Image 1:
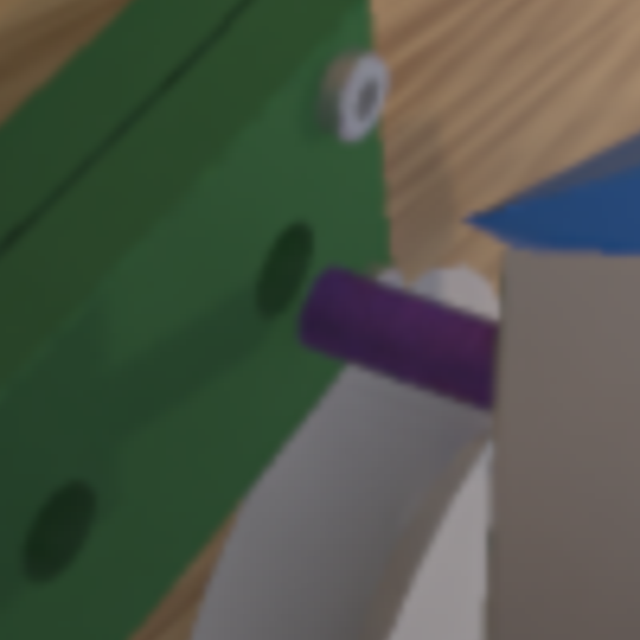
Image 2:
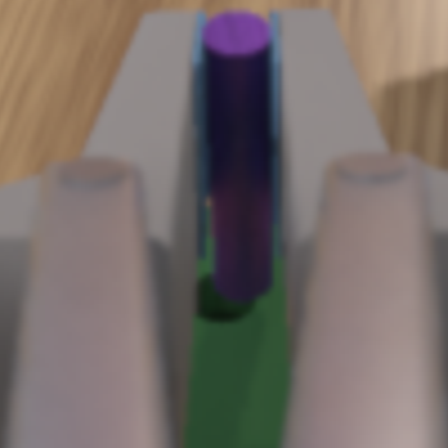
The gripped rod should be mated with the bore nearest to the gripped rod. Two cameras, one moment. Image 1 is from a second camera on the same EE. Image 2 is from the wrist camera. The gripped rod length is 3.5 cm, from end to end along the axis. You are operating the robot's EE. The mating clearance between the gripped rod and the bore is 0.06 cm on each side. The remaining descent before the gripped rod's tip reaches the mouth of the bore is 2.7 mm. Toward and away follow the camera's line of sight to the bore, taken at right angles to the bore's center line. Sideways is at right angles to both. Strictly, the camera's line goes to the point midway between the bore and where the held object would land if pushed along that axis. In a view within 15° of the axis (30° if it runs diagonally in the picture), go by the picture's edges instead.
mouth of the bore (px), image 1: x=285, y=269
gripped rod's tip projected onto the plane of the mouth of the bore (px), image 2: x=244, y=295
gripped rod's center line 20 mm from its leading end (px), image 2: x=239, y=147
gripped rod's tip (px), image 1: x=320, y=306
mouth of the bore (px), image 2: x=222, y=297
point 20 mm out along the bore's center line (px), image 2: x=216, y=168
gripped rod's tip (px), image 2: x=243, y=279
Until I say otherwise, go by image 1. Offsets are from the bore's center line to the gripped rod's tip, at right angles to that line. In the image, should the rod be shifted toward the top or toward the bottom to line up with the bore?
Toward the top
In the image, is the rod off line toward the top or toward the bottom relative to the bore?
Toward the bottom
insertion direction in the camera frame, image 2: [0.03, 0.74, 0.67]
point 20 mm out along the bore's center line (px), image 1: x=552, y=361
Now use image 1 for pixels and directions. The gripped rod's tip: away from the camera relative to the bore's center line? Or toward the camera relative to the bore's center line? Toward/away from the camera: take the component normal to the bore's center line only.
away
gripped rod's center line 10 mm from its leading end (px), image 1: x=451, y=353
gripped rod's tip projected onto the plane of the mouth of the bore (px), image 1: x=286, y=294
